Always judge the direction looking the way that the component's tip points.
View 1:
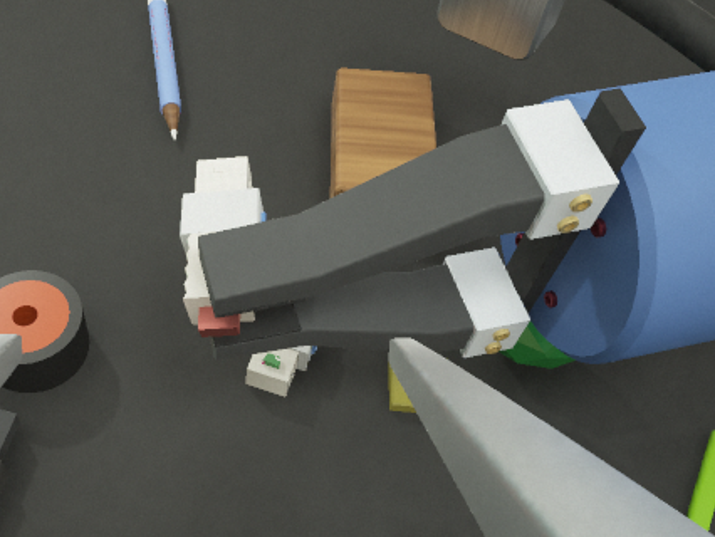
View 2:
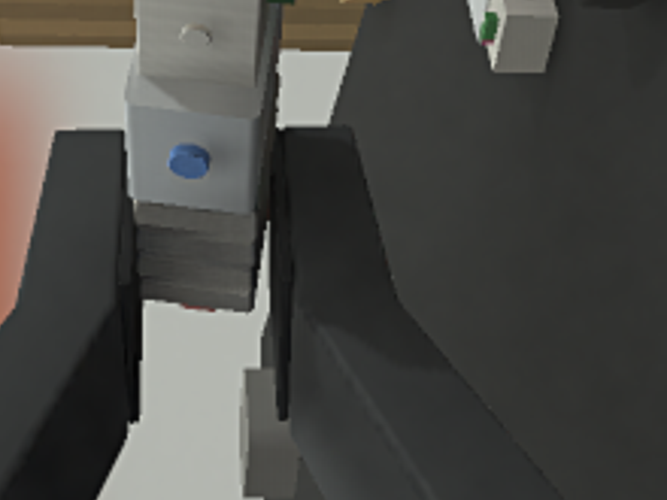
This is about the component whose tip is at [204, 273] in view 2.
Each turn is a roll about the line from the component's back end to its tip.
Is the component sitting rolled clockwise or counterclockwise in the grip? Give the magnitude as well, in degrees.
9 degrees clockwise
